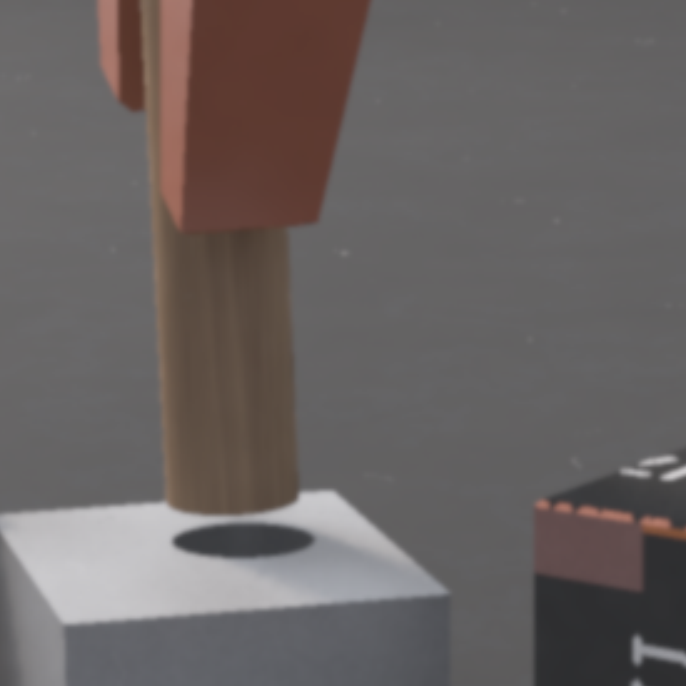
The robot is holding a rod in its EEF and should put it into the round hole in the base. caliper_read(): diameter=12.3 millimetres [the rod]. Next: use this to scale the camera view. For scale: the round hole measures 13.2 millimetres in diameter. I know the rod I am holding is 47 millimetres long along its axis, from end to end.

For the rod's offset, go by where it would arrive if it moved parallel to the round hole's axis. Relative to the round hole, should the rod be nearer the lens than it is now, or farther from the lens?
Nearer
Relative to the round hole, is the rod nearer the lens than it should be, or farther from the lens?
Farther
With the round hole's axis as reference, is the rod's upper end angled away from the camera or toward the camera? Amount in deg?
0 degrees
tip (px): (233, 499)
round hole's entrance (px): (243, 540)
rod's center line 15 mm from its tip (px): (225, 340)
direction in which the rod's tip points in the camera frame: [0.05, 0.98, 0.21]
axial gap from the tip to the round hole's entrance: 2.9 mm
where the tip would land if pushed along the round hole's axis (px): (233, 530)
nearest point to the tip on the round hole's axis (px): (242, 508)
